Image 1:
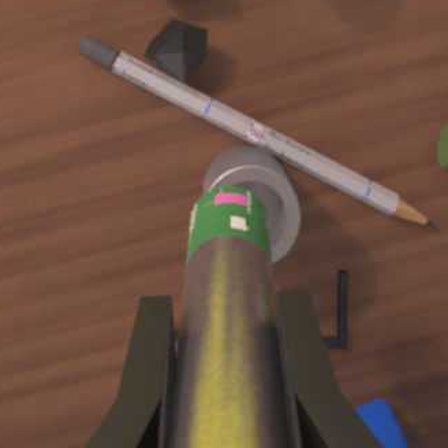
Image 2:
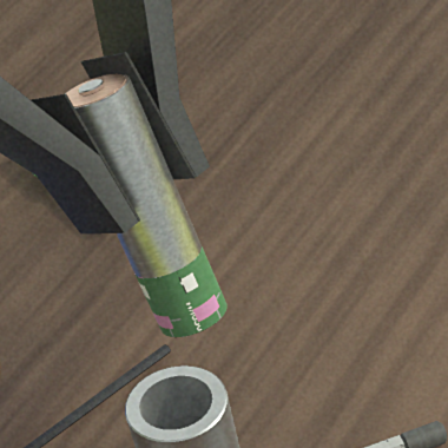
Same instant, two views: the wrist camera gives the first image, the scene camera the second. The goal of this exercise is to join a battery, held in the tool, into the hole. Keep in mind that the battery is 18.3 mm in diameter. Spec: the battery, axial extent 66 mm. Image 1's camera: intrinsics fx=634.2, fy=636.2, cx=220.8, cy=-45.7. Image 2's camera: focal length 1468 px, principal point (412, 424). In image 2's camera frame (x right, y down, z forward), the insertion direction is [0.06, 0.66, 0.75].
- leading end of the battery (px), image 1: (229, 220)
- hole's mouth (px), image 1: (251, 217)
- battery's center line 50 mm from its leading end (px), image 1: (228, 413)
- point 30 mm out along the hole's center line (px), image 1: (258, 254)
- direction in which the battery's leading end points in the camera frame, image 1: [0.02, -0.21, 0.98]
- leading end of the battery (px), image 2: (194, 318)
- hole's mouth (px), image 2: (175, 402)
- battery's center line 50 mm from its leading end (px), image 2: (117, 146)
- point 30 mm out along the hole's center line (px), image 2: (154, 324)
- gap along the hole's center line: 31.8 mm
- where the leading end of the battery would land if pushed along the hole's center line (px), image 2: (214, 400)
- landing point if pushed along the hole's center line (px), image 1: (226, 187)
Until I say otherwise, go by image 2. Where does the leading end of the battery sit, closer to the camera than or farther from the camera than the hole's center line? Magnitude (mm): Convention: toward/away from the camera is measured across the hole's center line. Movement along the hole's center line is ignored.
closer, 3.0 mm
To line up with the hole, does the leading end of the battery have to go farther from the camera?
yes
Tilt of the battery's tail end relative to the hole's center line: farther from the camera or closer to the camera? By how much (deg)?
farther, 16.5 degrees
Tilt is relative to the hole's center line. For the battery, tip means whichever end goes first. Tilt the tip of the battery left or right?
Left
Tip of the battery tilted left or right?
Right
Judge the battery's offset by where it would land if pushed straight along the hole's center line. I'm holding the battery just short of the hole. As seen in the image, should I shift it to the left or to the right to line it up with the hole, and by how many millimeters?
To the left, 10.3 mm
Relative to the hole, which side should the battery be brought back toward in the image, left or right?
Left
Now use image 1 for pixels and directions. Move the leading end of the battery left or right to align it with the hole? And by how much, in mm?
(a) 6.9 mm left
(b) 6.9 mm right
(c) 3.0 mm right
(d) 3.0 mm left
b
